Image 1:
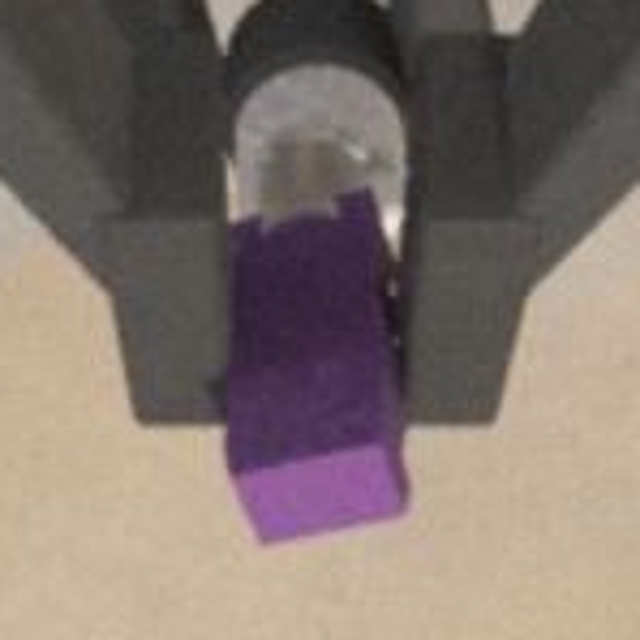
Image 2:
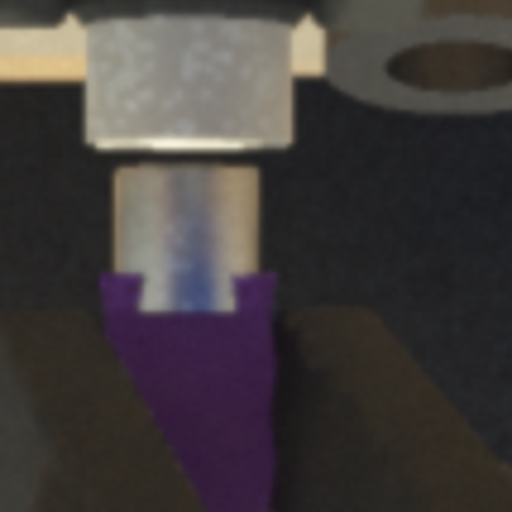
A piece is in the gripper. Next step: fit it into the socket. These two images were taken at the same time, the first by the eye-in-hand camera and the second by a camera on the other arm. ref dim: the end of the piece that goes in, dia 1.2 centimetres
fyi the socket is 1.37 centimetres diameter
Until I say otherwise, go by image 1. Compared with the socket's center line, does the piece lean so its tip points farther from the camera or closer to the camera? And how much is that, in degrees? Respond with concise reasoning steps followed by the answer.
If it were straight, the piece would be seen about 36° from end-on
It's seen about 36° from end-on
Its tail end leans 36 - 36 = 0°
Answer: 0°
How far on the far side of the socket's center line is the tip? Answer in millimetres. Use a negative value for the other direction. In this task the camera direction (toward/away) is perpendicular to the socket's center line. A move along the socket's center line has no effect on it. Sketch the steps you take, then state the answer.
Image 1: tip at (312, 189), socket at (320, 196)
Image 2: tip at (187, 168), socket at (188, 143)
Let g be the gap along the axis, d the offset away from image 1's camera, and s the offset to the right in image 1
s ≈ -0.8 mm
In image 1 it looks -0.7 mm out along the axis: 0.59 g + 0.8 d = -0.7
In image 2 it looks 2.0 mm out along the axis: 1.0 g + 0.04 d + 0.01 s = 2.0
Solving: g = 2.1 mm, d = -2.4 mm
Answer: -2.4
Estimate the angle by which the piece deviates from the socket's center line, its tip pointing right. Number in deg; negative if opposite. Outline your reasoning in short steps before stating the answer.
Tip at (312, 189)
30 mm back along its center line: (316, 393)
If it were straight, that would be at (316, 393)
The difference has a component of 0.0 px left
At about 11.1 px/mm, that's 0.0 / 11.1 = 0.0 mm
Its tail end leans asin(0.0 / 30) = 0° that way
Answer: 0
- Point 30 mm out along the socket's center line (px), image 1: (325, 397)
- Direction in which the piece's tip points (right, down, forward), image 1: [-0.03, -0.78, 0.62]
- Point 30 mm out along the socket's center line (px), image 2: (187, 495)
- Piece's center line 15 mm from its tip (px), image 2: (187, 347)
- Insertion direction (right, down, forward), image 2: [0.00, -1.00, -0.04]
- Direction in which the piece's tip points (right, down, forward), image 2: [0.00, -1.00, -0.04]
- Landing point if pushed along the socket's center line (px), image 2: (187, 142)
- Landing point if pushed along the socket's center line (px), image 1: (312, 175)
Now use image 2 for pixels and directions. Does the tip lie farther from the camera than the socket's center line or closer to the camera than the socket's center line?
Closer
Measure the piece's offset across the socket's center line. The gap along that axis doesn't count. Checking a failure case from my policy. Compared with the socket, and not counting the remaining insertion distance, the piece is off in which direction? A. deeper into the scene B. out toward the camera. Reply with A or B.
B
